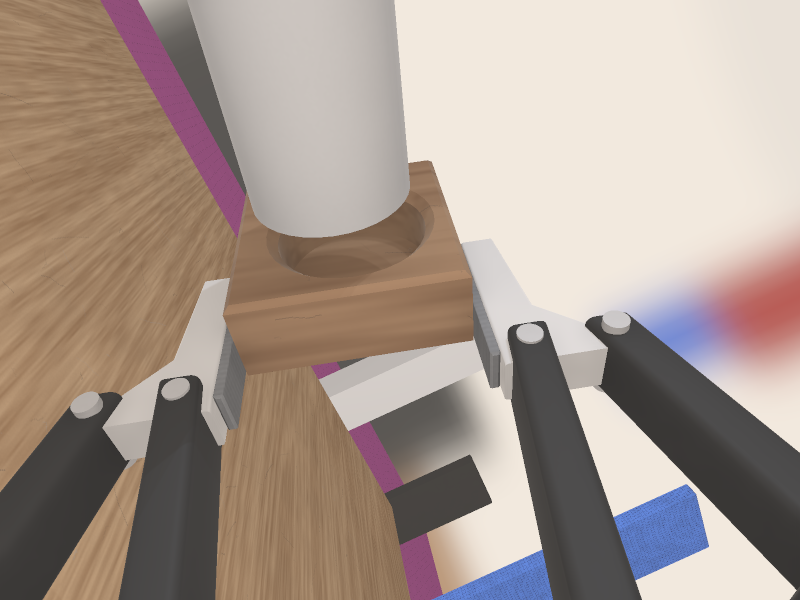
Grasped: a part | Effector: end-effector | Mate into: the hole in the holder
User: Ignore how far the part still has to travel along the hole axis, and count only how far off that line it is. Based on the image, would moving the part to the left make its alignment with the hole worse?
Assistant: Yes
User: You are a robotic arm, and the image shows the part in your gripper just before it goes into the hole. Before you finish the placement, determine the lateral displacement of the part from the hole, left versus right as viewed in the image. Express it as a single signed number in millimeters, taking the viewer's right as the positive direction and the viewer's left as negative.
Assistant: -2.4 mm
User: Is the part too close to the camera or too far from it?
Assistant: Too close
